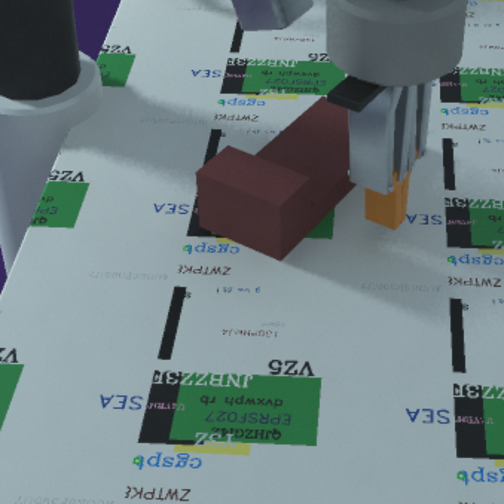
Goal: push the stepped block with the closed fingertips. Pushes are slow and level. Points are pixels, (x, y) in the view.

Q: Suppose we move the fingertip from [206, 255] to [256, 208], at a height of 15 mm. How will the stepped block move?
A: It slides along with almost no turn.
